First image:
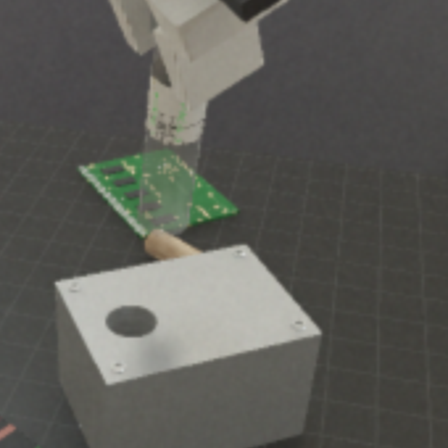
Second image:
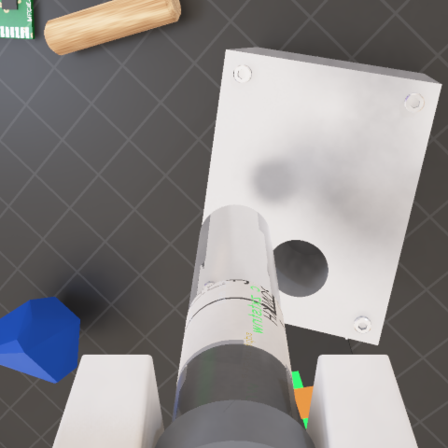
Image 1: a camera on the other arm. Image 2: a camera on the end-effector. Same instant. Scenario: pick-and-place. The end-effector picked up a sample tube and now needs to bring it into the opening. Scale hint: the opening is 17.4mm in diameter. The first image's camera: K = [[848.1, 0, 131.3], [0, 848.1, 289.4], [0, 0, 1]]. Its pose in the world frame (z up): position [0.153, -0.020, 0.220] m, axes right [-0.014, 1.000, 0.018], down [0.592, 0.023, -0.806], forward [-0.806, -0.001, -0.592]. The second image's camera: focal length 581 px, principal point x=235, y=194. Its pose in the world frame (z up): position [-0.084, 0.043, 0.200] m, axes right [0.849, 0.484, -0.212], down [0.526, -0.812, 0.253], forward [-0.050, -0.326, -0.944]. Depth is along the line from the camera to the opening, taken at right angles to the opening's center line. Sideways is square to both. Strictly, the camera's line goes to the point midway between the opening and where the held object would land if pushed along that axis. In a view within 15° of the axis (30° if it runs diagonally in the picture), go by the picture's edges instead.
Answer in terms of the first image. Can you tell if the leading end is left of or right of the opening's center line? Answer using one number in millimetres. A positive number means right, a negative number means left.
9.2
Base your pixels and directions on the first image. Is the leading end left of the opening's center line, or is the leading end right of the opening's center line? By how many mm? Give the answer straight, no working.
right, 9.2 mm
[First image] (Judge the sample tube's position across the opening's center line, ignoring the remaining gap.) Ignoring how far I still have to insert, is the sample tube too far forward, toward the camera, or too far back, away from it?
It's too far back.
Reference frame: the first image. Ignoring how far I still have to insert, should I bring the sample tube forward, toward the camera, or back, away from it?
I should bring it forward.
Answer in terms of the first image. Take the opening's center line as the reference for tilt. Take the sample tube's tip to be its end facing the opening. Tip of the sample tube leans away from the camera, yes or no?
Yes
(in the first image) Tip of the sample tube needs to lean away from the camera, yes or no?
No
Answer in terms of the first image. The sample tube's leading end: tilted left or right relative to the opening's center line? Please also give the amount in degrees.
left, 3.0°
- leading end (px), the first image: x=162, y=220
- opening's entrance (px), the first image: x=131, y=321
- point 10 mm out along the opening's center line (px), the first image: x=131, y=296
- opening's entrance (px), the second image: x=297, y=268
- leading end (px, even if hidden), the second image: x=235, y=236
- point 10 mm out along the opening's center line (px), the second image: x=293, y=282
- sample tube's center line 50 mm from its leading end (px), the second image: x=235, y=363
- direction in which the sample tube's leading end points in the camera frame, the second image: [0.00, -0.32, 0.95]
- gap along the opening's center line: 27.2 mm
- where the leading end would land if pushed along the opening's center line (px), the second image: x=255, y=205
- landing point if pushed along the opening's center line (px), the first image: x=159, y=286
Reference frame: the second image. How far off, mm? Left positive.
17.9 mm
